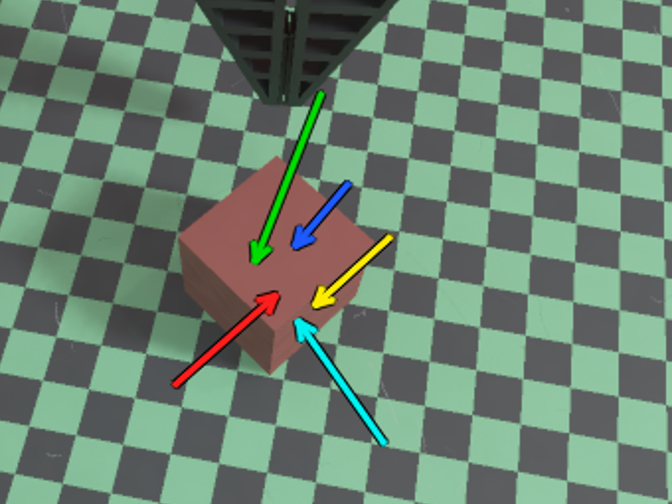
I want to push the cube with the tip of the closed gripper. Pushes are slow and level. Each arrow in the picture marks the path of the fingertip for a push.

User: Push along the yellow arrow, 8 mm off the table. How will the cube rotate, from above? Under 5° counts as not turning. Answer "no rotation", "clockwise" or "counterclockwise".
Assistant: clockwise
